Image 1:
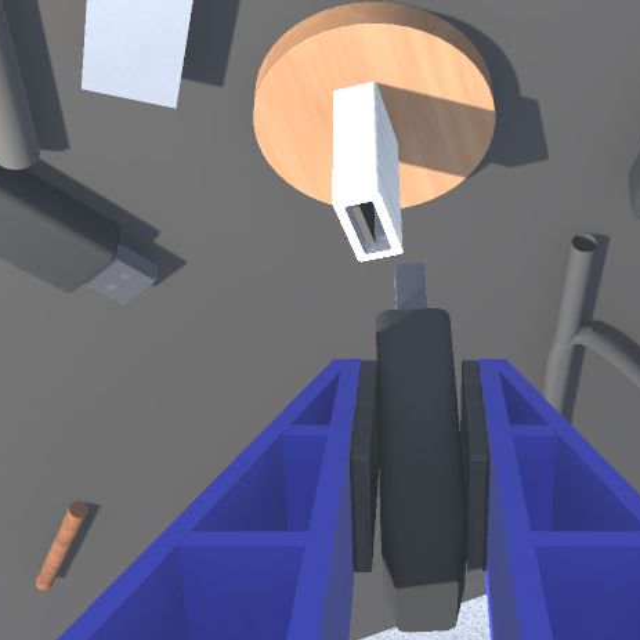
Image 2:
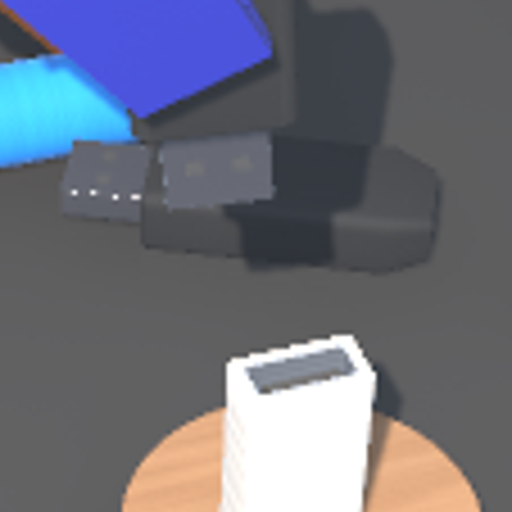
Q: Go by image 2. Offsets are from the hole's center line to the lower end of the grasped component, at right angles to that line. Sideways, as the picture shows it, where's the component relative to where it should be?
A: Too far left
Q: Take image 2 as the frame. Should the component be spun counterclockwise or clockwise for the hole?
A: Counterclockwise
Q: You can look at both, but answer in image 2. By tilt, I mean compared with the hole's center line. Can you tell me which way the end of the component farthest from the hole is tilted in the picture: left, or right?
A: Left
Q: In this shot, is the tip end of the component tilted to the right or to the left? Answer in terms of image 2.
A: It's tilted to the right.
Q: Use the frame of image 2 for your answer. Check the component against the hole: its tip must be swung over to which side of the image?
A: Left
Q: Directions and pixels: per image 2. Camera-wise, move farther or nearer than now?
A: Nearer
